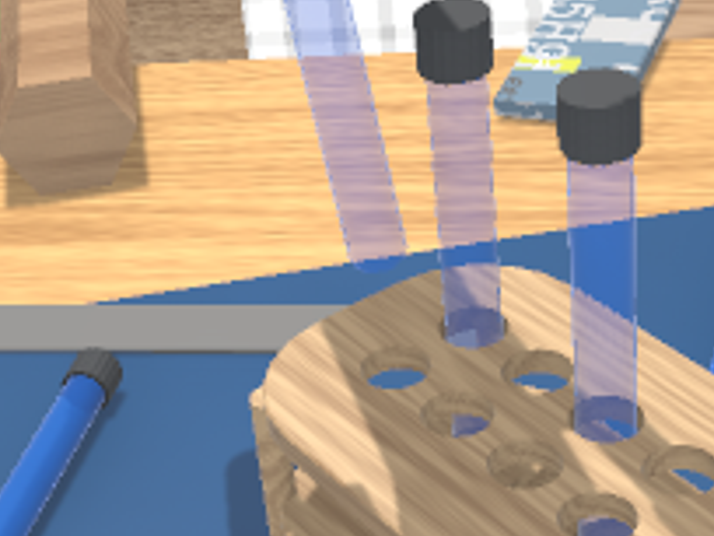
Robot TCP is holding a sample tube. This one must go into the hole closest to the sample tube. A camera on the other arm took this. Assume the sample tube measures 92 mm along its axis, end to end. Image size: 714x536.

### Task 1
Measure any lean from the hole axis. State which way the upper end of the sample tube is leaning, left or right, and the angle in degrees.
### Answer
Left, 7 degrees
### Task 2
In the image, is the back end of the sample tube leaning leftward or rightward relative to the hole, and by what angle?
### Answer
Leftward, 7°
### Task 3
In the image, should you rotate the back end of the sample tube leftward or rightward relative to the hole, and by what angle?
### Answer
Rightward, 7°
